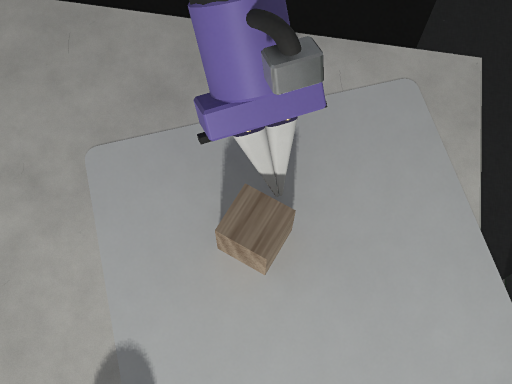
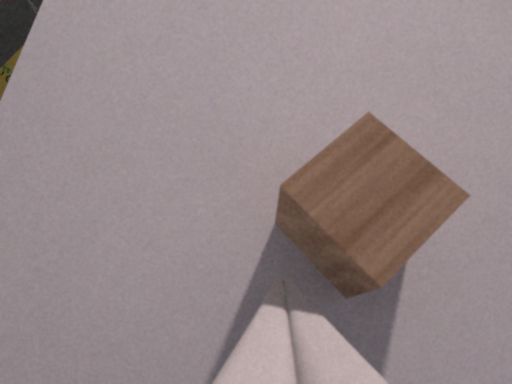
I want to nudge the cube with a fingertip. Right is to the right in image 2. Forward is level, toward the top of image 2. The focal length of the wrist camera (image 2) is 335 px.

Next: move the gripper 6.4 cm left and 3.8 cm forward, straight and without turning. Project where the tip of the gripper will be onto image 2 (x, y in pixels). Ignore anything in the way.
(144, 198)

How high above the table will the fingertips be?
1.4 cm

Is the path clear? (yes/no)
yes

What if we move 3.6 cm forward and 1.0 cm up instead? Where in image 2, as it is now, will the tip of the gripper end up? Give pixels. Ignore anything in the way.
(281, 194)
